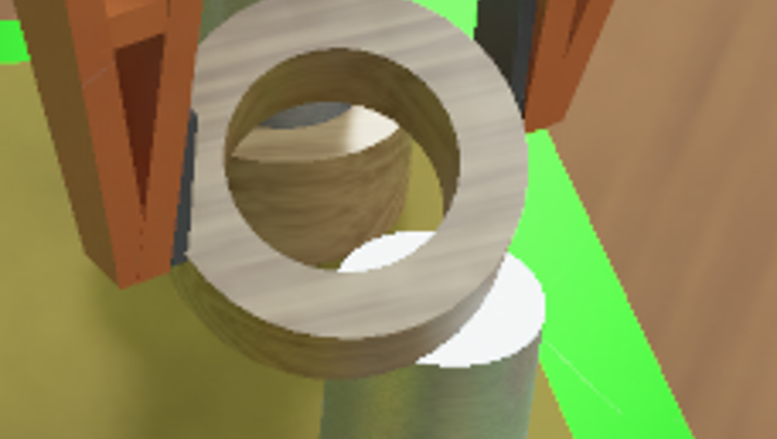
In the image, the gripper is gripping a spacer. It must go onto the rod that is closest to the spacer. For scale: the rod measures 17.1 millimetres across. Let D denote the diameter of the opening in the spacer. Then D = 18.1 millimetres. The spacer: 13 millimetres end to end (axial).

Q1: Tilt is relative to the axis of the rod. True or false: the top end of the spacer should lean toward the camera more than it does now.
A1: False

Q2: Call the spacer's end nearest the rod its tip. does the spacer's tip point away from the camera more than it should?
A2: yes

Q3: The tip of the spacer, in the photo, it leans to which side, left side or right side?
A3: left

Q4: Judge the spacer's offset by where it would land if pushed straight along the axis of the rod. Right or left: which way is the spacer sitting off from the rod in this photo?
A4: left

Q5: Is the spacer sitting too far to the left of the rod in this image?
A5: Yes
